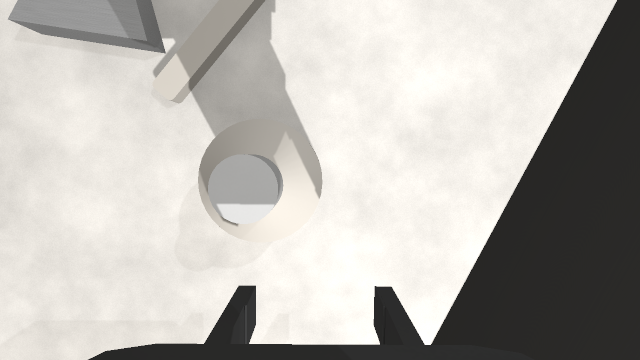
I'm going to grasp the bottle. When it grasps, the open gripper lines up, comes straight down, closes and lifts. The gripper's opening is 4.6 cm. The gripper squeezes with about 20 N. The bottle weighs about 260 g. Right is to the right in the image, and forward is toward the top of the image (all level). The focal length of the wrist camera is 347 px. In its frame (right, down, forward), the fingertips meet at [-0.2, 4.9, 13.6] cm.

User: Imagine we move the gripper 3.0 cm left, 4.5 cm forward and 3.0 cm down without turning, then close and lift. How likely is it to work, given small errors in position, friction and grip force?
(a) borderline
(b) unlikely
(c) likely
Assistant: c
